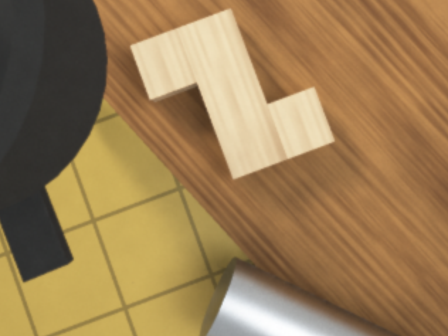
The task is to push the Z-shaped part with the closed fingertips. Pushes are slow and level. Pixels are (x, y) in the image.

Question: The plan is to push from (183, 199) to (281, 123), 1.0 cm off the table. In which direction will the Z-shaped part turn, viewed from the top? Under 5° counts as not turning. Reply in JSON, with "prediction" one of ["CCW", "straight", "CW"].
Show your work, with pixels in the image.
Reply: In the image, it goes mostly right.
The center of mass is at (231, 94).
The push's line passes below the center of mass.
Pushing right, below the center of mass, turns it counterclockwise.
Answer: {"prediction": "CCW"}
